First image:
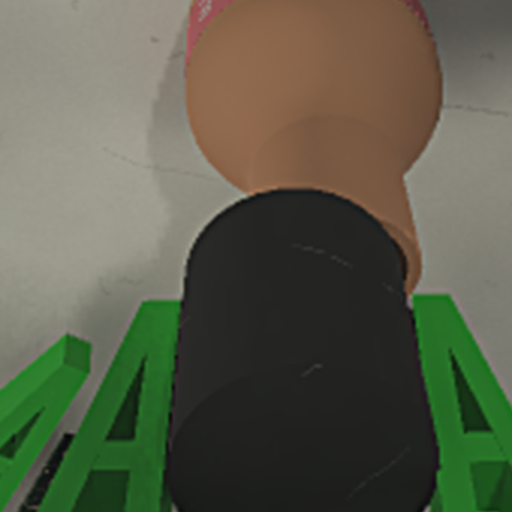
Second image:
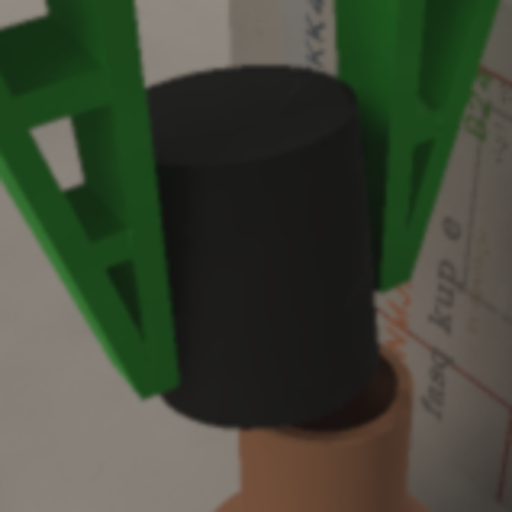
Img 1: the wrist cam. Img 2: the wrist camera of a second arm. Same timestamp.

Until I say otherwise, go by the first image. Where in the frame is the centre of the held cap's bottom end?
[292, 278]
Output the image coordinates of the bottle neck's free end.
[339, 274]
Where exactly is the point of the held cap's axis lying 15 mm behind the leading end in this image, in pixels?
[298, 366]
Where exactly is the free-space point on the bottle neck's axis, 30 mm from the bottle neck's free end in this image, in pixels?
[370, 499]
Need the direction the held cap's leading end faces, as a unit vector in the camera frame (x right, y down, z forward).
[-0.04, -0.40, 0.92]
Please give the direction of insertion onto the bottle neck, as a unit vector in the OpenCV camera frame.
[-0.07, -0.54, 0.84]
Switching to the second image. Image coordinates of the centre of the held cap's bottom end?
[267, 365]
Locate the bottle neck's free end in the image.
[325, 382]
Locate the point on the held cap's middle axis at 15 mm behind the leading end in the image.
[249, 243]
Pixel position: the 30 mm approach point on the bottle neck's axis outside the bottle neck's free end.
[328, 145]
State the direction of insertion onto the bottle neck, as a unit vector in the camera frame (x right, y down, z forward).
[-0.03, 0.71, 0.70]
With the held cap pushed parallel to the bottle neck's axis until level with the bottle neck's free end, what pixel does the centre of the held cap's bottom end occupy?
[268, 386]
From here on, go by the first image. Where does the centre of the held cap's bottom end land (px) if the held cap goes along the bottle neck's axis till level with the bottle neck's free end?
[291, 259]
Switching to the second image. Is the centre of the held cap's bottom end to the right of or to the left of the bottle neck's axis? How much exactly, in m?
0.0065 m left
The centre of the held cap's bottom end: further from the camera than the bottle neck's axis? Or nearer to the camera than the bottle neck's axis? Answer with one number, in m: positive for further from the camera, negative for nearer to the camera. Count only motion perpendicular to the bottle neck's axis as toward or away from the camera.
-0.0007
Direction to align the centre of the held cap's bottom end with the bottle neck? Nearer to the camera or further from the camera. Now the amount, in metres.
0.0007 m further
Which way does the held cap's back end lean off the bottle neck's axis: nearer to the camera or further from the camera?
Further
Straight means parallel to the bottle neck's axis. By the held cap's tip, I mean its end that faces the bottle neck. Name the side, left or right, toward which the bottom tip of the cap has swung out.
right
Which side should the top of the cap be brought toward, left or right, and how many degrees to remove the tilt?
Right, 6°
